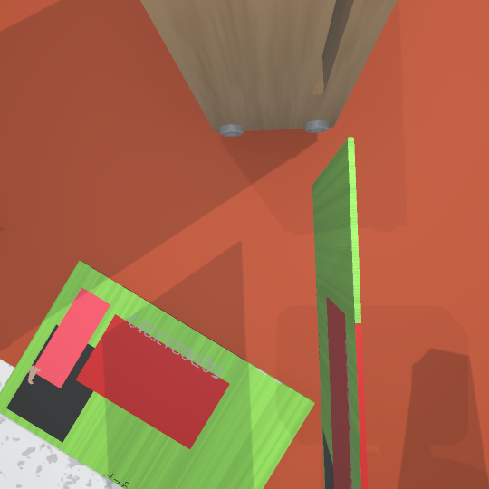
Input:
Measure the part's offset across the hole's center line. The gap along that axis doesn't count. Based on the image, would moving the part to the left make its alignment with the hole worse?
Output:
Yes

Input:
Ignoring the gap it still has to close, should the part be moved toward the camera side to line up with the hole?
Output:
Yes
